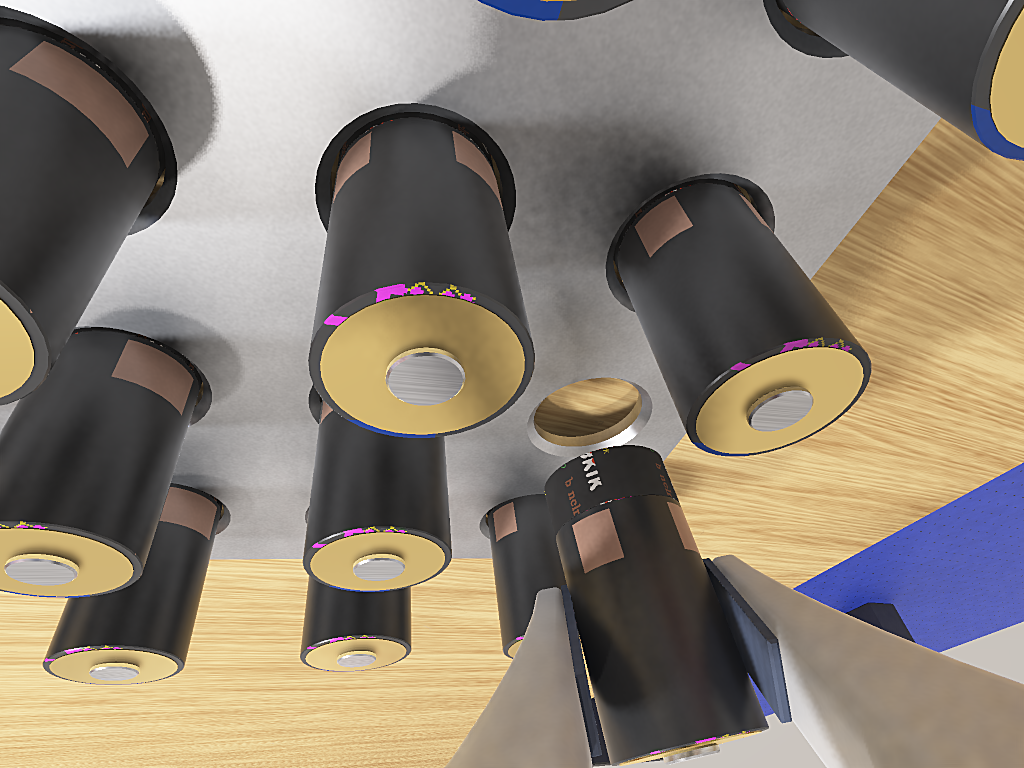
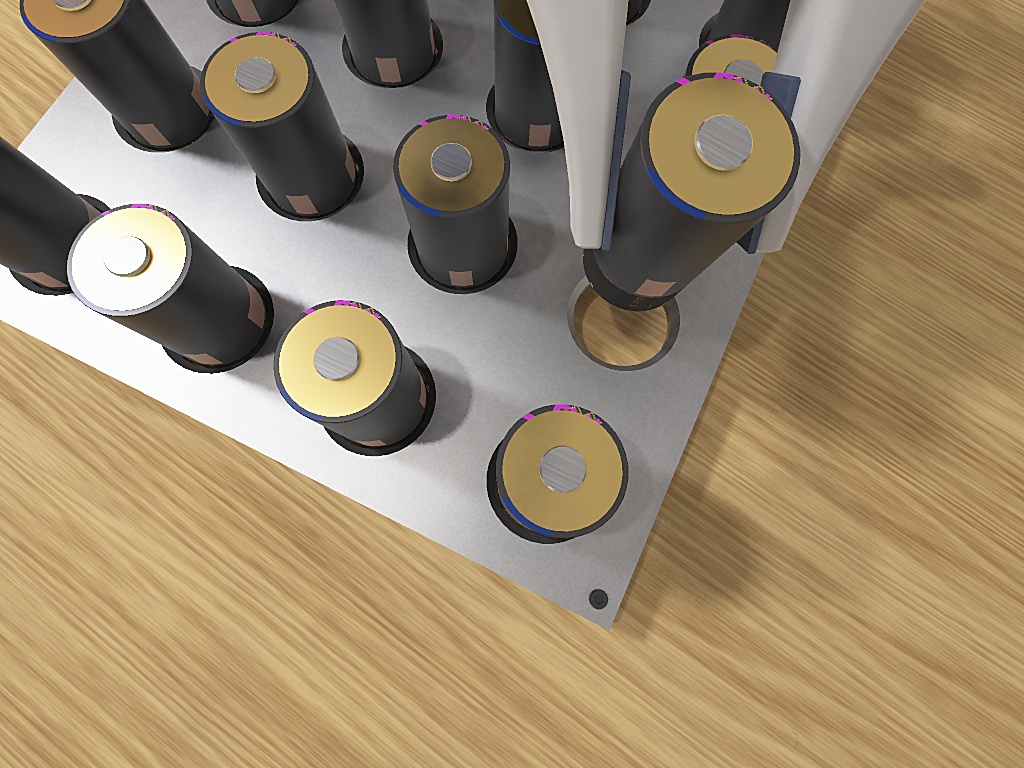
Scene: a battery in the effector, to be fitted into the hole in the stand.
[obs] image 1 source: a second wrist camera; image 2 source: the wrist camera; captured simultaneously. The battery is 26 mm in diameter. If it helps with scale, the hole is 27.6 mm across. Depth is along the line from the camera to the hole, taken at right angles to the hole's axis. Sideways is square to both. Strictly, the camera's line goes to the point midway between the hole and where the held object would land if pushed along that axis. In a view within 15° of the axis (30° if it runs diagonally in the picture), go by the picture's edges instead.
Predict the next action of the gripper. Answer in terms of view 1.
Tilt the battery's back end 5° toward the camera, pivoting on its tip. Shift the battery 0.6 mm right and 7.1 mm away from the camera. Then push it straight in.

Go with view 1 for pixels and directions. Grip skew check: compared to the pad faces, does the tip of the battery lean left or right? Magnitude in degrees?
left, 3°
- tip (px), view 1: [602, 476]
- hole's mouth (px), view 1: [589, 420]
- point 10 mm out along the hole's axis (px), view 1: [599, 453]
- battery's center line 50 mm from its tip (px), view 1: [689, 749]
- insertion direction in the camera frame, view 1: [-0.13, -0.74, 0.66]
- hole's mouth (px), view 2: [623, 316]
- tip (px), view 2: [634, 260]
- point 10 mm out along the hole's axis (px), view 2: [631, 303]
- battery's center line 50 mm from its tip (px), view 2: [722, 144]
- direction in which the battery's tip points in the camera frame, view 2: [-0.06, 0.15, 0.99]
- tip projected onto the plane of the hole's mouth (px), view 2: [618, 292]
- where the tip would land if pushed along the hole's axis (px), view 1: [582, 404]
